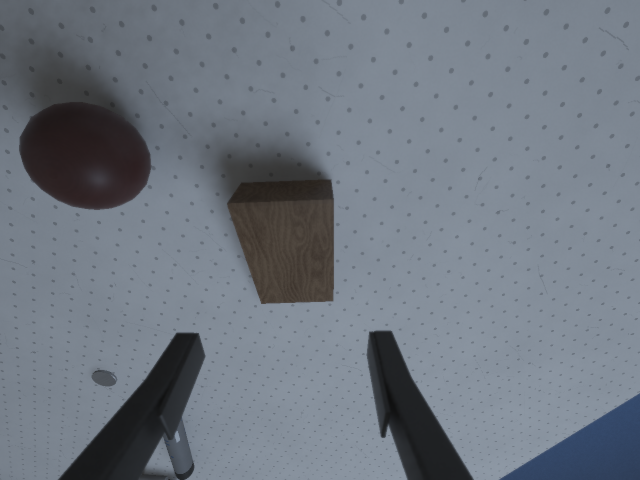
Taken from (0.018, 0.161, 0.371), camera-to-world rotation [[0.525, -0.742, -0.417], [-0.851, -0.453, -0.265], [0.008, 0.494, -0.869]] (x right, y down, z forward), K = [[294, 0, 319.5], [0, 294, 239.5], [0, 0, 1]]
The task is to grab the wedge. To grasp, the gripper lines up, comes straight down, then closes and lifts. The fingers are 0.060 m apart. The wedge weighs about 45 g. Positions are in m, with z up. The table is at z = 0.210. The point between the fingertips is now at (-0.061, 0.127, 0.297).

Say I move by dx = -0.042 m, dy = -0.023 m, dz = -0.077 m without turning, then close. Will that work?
No.

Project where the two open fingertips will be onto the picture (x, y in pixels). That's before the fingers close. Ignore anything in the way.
(252, 301) and (341, 301)
